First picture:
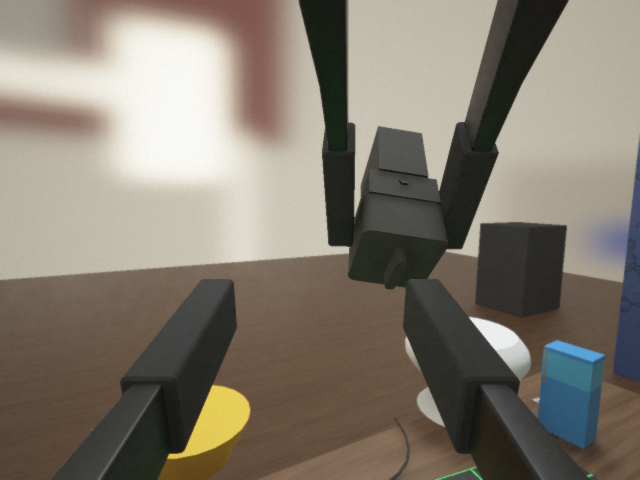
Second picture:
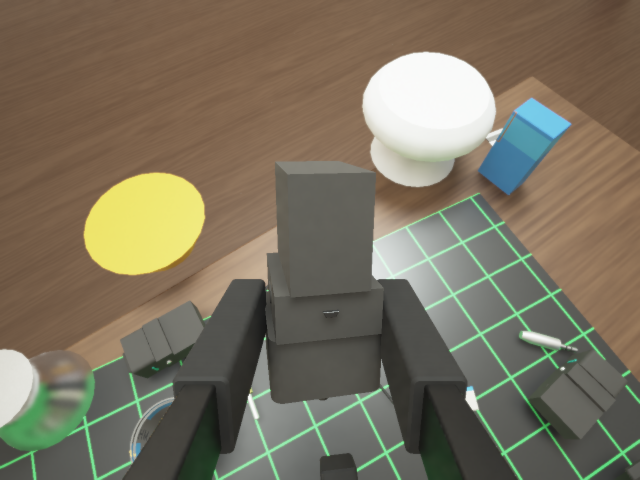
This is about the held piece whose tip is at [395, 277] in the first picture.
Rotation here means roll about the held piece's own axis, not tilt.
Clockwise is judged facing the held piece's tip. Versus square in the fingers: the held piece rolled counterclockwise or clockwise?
clockwise
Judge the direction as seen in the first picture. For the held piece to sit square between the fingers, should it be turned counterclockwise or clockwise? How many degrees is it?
counterclockwise, 11.1 degrees
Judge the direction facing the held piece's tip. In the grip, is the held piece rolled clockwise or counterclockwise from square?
clockwise
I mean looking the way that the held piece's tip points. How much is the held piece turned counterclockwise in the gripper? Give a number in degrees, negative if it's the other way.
11.1
